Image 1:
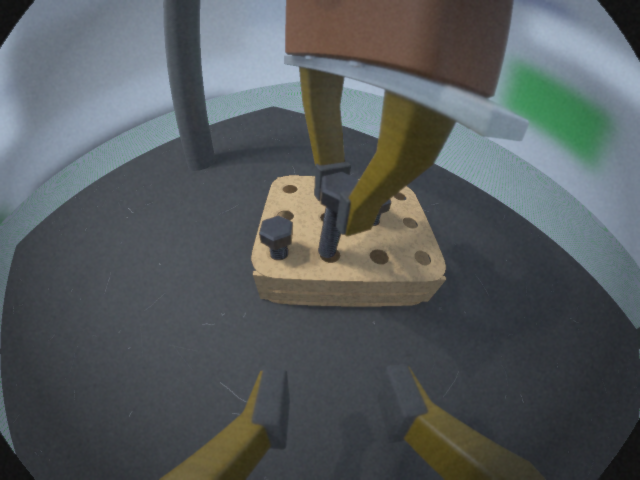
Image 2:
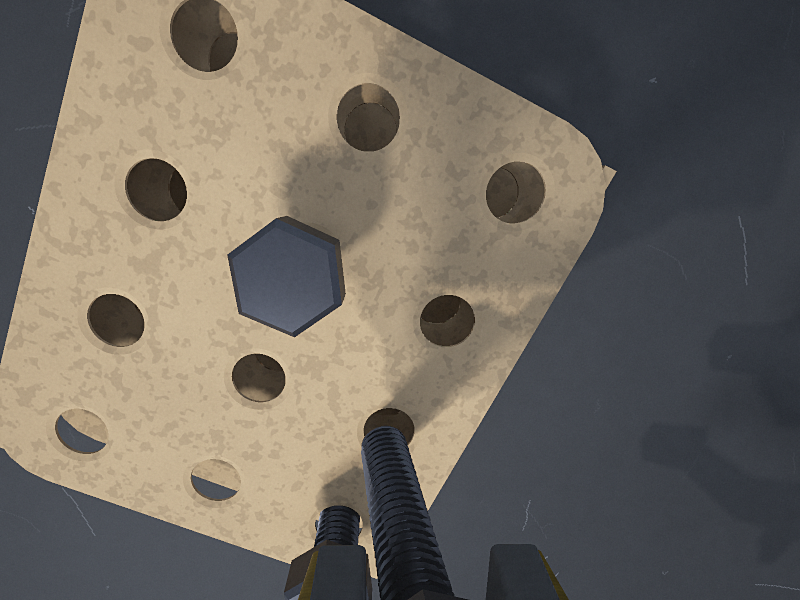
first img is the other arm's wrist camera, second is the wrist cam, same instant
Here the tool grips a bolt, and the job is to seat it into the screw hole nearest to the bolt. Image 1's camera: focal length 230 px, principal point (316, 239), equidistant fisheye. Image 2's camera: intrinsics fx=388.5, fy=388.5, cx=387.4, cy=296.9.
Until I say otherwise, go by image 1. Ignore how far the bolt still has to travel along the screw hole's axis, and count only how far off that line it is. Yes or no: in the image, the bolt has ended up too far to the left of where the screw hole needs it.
Yes
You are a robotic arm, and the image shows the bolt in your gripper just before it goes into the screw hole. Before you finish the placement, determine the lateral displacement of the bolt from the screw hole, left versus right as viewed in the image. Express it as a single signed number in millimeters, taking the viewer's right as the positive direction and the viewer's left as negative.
-2 mm
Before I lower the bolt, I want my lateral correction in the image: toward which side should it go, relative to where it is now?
The right.
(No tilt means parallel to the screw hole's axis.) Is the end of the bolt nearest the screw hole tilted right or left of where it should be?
left
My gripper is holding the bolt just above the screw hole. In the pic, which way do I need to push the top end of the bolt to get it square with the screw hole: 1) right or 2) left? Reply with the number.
2
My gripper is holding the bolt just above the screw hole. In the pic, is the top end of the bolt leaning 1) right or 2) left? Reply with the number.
1
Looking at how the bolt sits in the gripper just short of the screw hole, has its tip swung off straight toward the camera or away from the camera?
Its tip has swung 6° away from the camera.
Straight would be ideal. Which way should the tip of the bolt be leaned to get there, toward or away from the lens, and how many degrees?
Toward the lens, 6°
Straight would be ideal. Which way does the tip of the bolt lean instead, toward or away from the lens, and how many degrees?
Away from the lens, 6°
